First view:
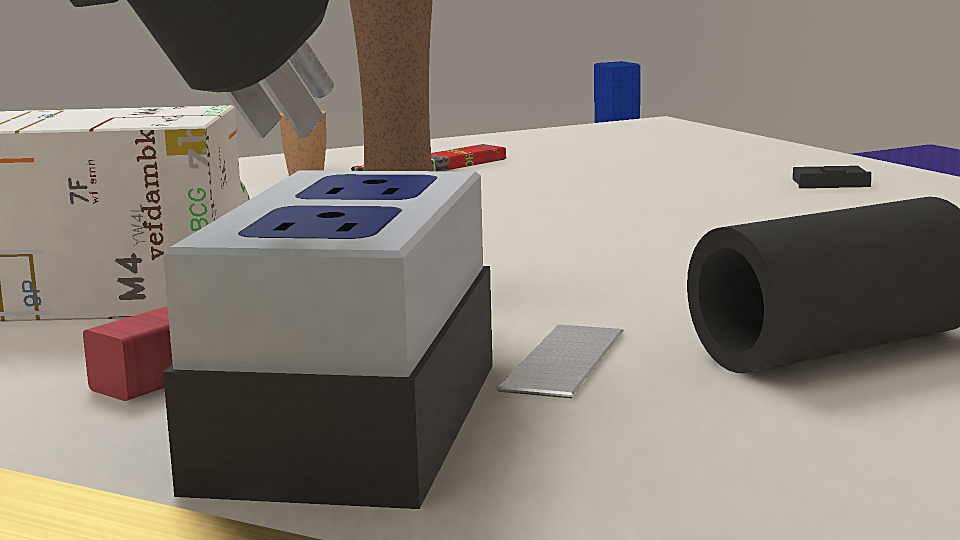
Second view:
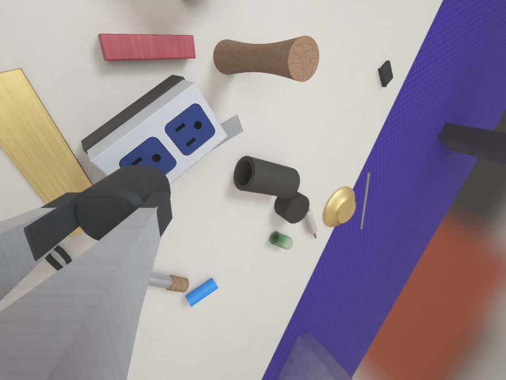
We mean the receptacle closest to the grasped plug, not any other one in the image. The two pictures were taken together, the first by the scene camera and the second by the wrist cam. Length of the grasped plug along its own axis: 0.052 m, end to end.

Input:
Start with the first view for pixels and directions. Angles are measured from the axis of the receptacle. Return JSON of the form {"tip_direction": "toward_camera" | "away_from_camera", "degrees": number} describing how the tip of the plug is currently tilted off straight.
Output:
{"tip_direction": "away_from_camera", "degrees": 19}
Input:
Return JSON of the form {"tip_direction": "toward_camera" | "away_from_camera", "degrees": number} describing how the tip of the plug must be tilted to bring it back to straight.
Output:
{"tip_direction": "toward_camera", "degrees": 19}
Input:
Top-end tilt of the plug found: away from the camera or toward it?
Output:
The top end is tilted 19° toward the camera.
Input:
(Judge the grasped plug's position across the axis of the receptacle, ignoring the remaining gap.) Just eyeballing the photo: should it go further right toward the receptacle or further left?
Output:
It should go further right.
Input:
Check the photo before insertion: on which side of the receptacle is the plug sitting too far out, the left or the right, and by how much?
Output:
The left, 1.8 mm
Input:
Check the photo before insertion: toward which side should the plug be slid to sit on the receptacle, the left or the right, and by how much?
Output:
The right, 1.8 mm
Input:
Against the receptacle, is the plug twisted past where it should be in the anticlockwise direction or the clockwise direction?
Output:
clockwise
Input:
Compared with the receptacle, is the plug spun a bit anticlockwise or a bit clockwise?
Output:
clockwise
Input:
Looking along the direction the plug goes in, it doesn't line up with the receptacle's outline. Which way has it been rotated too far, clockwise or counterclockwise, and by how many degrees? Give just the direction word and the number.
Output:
clockwise 31
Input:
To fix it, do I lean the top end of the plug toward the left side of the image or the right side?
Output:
Right side
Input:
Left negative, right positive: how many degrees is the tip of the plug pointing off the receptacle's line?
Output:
28°
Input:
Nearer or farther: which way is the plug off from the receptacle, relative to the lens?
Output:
Nearer
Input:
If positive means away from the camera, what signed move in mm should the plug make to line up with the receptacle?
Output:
+3.0 mm
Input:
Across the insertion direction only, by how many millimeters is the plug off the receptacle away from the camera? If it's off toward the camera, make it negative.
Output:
-3.0 mm
